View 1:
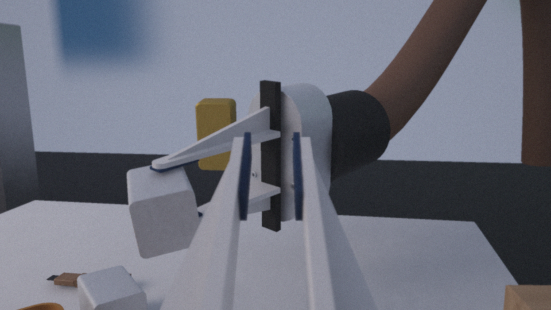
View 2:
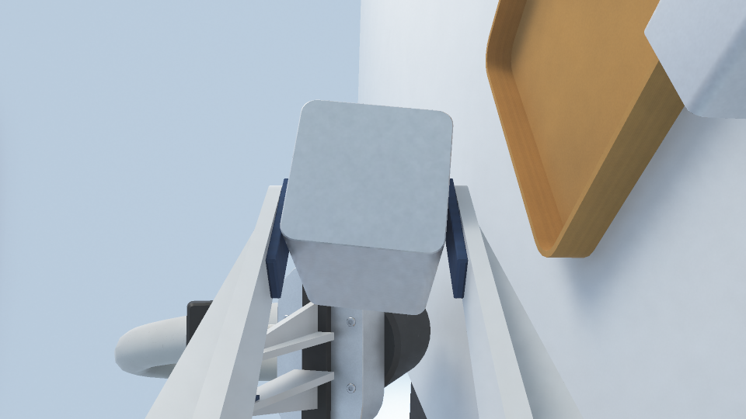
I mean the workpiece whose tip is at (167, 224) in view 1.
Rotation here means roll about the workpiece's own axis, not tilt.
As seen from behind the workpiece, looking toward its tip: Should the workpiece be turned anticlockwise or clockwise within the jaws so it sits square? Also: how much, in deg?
6.1 deg anticlockwise
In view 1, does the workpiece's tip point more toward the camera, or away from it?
toward
